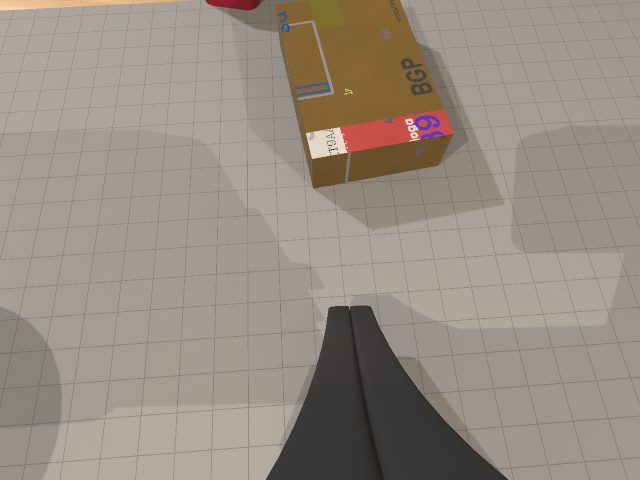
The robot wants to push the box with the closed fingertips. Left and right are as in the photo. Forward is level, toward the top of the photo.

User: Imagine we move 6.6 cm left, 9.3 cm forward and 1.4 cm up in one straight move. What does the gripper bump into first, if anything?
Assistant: Nothing
